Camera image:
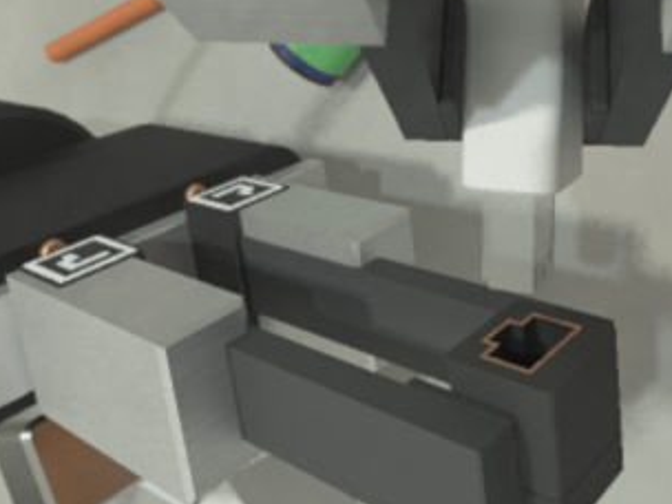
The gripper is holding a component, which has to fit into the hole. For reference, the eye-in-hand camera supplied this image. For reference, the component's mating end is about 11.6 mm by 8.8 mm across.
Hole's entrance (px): [532, 341]
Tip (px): [522, 280]
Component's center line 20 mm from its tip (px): [524, 148]
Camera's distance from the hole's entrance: 12.5 cm
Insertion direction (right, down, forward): [0.09, 0.97, 0.24]
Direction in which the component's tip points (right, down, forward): [-0.01, 1.00, 0.09]
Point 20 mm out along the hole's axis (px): [521, 210]
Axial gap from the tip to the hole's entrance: 5 mm
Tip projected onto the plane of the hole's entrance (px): [524, 311]
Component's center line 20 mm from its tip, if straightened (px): [511, 154]
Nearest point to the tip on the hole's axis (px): [529, 308]
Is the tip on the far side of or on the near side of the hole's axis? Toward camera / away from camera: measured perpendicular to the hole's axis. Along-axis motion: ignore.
Far side
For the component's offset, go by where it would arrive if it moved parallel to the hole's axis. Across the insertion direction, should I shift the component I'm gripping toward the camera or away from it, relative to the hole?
I should shift it toward the camera.
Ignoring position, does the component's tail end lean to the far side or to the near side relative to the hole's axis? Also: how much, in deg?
9° to the far side
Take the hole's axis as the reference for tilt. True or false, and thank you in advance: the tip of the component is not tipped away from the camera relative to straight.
True
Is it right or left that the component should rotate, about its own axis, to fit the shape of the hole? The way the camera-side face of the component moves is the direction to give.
Left
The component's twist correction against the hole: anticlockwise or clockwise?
The twist correction is clockwise.
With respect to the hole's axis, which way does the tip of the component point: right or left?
Left
